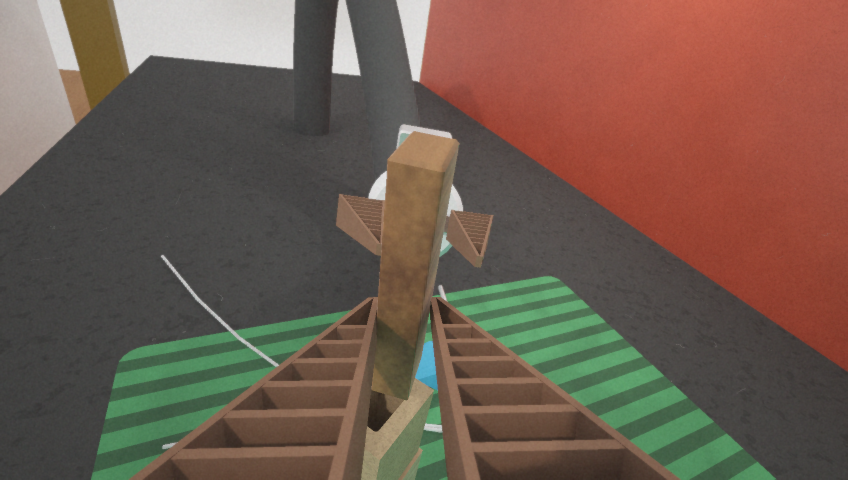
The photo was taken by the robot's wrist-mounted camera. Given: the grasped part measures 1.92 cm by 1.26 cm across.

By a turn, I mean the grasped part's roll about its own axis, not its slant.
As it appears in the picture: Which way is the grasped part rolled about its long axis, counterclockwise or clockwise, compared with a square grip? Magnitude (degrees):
16° clockwise
